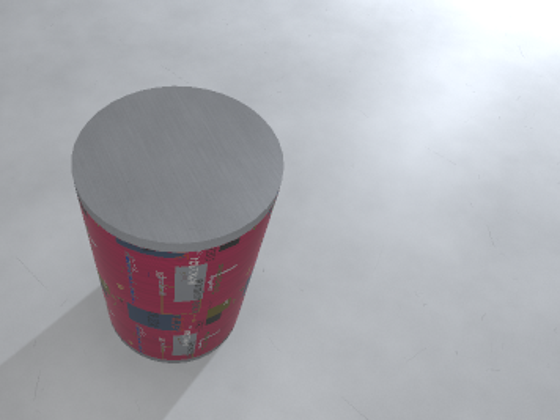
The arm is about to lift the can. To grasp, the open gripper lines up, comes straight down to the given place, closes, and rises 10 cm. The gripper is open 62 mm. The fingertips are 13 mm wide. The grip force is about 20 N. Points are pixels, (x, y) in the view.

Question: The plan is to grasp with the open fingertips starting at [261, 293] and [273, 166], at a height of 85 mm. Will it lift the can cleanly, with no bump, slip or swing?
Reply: No.
